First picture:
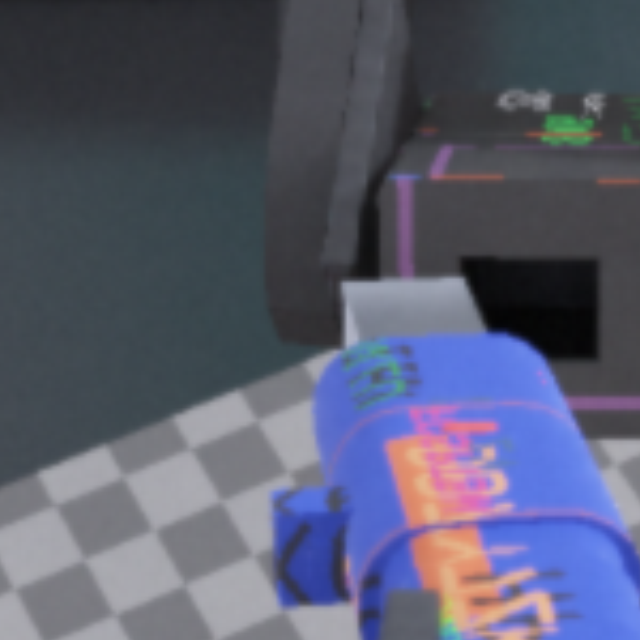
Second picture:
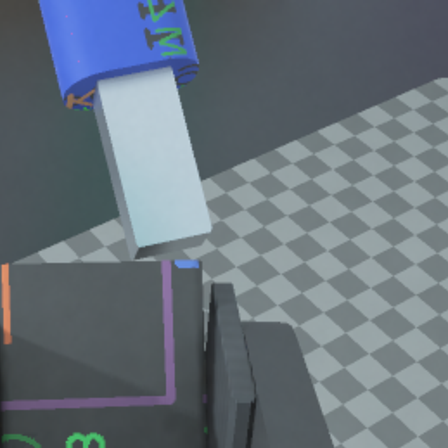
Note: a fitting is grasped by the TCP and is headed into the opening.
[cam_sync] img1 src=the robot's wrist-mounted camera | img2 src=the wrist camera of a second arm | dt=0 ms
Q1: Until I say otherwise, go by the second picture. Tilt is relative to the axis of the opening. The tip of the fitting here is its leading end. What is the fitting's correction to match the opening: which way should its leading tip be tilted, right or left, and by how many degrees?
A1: Left, 11.6 degrees

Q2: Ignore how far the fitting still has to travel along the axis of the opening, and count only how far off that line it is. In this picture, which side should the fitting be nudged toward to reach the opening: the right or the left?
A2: It should be nudged toward the left.

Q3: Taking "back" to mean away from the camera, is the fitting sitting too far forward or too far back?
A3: too far back

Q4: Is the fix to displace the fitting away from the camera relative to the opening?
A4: No

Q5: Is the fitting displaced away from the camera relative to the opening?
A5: Yes

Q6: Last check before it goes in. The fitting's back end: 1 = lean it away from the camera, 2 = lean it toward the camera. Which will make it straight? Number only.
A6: 2

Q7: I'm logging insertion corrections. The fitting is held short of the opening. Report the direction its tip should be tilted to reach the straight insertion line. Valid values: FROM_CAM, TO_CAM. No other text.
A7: FROM_CAM

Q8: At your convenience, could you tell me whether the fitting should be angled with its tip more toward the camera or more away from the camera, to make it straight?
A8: Away
